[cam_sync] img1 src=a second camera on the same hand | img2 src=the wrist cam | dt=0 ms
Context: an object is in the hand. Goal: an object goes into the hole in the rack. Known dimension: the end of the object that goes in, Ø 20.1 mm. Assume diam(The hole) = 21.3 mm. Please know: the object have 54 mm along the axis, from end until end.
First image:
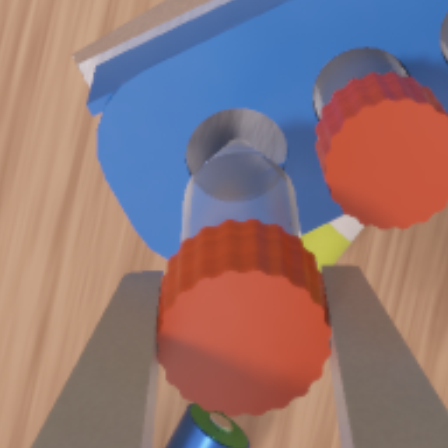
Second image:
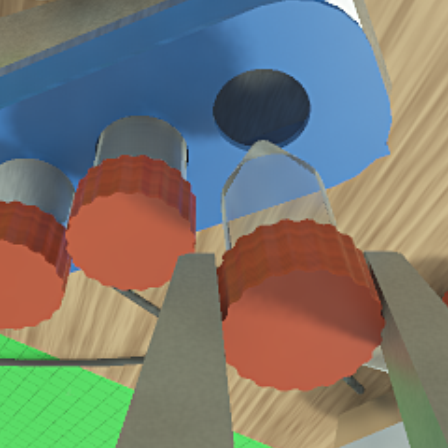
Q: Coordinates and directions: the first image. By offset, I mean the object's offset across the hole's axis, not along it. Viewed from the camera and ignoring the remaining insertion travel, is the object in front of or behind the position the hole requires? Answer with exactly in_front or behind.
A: in_front

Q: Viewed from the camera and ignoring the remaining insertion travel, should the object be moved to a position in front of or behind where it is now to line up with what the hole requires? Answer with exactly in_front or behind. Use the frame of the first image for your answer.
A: behind

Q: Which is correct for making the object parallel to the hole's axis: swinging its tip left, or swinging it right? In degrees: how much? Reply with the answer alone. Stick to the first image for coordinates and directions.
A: Left, 3 deg

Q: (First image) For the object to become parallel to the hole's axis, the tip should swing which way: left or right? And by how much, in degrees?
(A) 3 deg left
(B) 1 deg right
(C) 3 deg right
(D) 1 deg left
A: A

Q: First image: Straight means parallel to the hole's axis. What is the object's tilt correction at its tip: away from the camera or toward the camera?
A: The tip needs 3° away from the camera.

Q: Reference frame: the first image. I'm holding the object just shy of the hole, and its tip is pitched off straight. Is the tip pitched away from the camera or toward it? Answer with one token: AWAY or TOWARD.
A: TOWARD
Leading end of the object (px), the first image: (238, 150)
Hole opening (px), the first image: (236, 155)
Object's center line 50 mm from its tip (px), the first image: (243, 326)
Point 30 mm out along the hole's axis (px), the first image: (246, 235)
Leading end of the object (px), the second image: (262, 150)
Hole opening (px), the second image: (261, 112)
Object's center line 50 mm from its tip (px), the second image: (298, 316)
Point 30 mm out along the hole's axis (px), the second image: (271, 196)
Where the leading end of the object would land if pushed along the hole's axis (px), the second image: (260, 131)
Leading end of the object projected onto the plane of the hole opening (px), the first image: (236, 133)

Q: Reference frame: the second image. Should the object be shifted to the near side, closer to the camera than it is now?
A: Yes

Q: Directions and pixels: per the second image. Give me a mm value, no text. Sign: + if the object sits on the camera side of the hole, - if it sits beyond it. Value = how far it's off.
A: -5.0
